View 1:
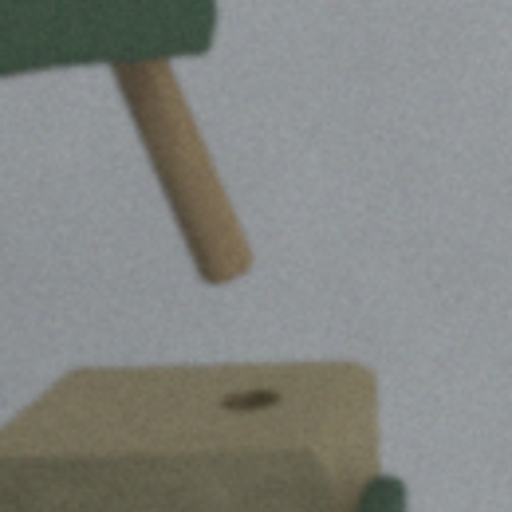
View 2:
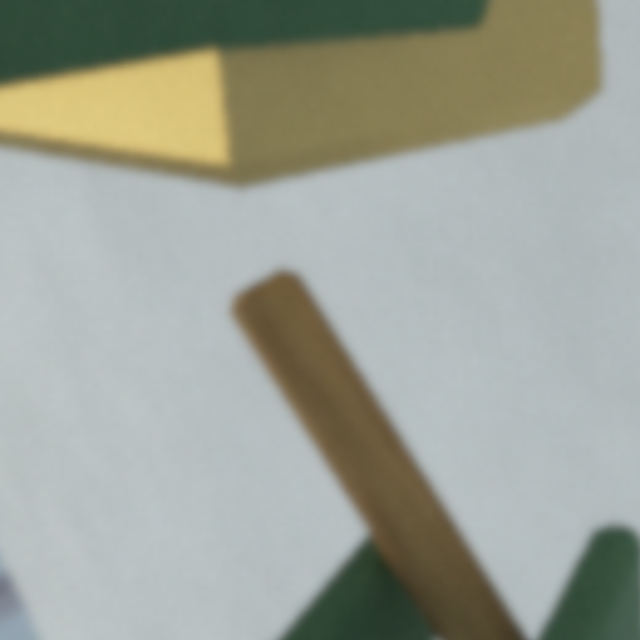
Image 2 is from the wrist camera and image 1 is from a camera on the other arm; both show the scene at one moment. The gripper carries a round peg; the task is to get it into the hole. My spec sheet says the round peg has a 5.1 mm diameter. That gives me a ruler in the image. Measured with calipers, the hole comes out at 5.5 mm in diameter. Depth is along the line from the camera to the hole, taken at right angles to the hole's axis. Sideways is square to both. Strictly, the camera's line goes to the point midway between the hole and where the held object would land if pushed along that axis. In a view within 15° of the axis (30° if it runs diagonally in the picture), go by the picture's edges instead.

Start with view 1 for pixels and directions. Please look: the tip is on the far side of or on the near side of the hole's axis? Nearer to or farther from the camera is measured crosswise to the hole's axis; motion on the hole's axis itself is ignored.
Far side
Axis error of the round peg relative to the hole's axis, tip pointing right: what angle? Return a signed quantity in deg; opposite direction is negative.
19
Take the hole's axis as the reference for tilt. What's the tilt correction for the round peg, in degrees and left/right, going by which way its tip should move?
19° left
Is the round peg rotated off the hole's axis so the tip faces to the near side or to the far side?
Near side
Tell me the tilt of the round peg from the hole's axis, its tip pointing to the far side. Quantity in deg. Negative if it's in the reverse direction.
-20
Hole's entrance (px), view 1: (251, 400)
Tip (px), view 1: (231, 278)
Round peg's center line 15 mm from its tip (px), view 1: (165, 125)
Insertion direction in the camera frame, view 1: [0.03, 0.99, 0.14]
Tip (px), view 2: (257, 281)
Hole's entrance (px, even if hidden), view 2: (218, 122)
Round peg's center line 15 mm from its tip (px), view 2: (375, 468)
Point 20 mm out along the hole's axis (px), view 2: (249, 410)
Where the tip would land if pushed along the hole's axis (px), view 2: (241, 121)
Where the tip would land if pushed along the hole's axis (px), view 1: (240, 397)
